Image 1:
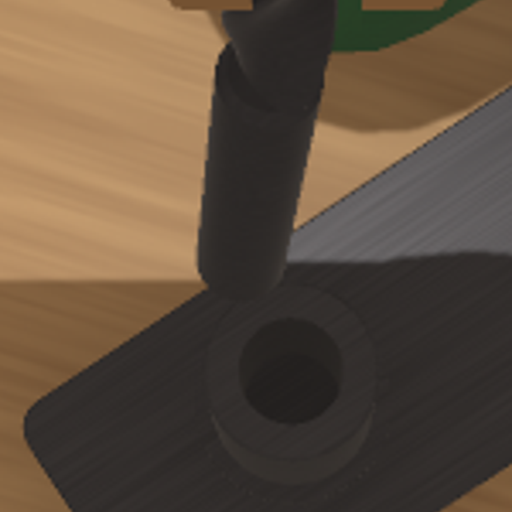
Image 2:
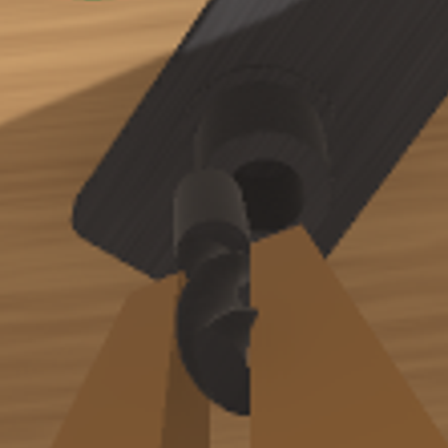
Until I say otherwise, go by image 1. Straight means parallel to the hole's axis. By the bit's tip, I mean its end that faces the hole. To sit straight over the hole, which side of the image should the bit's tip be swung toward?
Right
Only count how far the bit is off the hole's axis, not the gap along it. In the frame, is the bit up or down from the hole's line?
It's up from the line in the frame.
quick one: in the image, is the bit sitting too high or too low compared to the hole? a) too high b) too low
a
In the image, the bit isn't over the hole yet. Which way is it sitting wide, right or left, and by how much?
Left, 4.6 mm
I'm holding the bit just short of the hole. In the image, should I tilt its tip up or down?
Up
